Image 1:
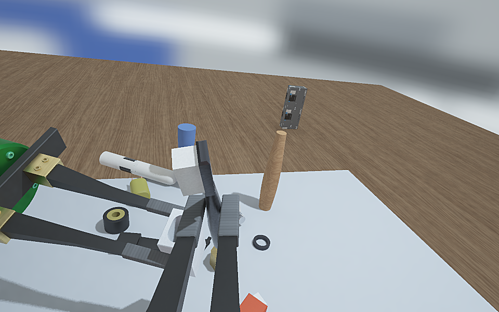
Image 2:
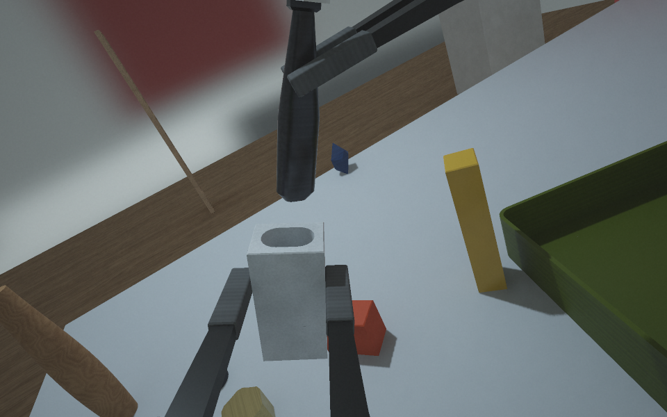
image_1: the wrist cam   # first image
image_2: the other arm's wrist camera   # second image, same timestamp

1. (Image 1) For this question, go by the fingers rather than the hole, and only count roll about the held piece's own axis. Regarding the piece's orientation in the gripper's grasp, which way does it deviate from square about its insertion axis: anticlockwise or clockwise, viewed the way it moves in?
Anticlockwise
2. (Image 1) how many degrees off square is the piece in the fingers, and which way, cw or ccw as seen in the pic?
11° ccw
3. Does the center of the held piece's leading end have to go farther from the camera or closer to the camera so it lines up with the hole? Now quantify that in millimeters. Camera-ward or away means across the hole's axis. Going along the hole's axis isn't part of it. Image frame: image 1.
Farther, 15 mm
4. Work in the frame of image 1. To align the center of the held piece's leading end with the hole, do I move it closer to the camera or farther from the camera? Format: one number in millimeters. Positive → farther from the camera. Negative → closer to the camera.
15
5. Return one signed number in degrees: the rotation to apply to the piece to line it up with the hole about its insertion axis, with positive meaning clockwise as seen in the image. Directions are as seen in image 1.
24
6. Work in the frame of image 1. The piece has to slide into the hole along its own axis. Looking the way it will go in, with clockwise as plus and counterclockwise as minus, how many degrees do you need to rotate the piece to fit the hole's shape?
+24°
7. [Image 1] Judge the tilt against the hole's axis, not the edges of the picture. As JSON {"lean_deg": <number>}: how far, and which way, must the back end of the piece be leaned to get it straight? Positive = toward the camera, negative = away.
{"lean_deg": -5}
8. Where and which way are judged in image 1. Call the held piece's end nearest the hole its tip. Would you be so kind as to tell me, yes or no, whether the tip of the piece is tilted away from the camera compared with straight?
Yes
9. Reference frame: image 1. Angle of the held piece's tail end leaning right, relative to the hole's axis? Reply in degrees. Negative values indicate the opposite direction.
-3
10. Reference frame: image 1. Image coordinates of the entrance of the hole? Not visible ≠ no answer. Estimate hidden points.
[179, 228]
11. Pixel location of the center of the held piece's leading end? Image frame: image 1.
[220, 238]
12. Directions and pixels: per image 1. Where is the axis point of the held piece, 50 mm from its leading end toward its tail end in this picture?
[213, 206]
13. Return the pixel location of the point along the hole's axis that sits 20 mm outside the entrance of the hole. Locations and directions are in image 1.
[174, 213]
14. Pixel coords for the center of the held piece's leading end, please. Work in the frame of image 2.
[295, 198]
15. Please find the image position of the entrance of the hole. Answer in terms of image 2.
[287, 236]
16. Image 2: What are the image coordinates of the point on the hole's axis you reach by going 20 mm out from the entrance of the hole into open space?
[283, 188]
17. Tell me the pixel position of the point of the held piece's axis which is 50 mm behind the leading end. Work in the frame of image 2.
[300, 80]
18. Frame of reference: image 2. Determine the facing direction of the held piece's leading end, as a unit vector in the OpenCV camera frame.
[-0.10, 0.87, 0.48]
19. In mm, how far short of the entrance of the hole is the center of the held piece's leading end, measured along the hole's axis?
1 mm
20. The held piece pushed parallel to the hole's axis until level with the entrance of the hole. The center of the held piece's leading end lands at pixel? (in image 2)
[295, 199]
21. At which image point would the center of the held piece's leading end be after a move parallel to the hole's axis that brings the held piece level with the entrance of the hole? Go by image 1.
[220, 238]
